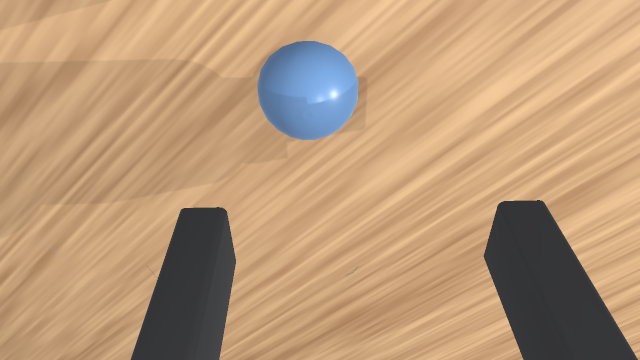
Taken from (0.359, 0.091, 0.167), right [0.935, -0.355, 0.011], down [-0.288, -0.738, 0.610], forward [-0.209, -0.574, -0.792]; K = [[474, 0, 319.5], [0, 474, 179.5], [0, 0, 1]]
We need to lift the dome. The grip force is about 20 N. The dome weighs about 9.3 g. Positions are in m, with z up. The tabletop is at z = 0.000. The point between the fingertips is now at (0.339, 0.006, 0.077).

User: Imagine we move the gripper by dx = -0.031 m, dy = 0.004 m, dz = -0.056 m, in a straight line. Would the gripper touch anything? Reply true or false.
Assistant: false

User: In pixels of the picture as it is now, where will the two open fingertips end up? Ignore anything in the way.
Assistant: (170, 141) and (354, 136)

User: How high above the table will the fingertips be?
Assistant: 0.021 m
